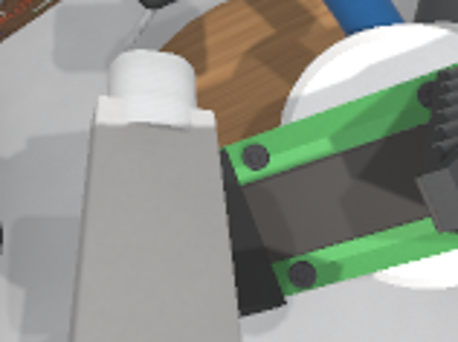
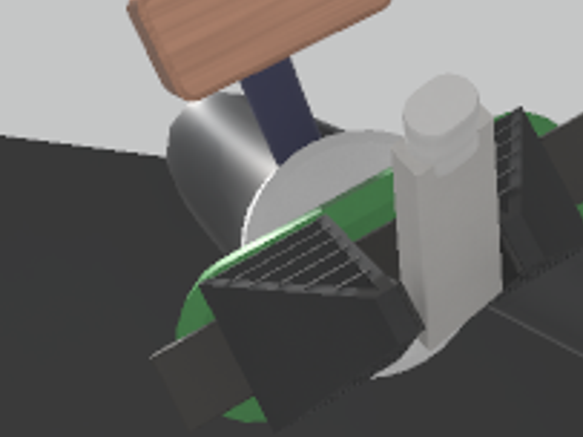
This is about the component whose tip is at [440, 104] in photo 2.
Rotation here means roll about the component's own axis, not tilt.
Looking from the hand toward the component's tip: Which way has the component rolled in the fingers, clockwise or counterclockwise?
clockwise
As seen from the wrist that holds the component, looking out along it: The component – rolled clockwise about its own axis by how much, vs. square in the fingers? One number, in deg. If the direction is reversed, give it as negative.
+9
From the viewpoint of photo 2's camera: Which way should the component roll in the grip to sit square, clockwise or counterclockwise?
clockwise
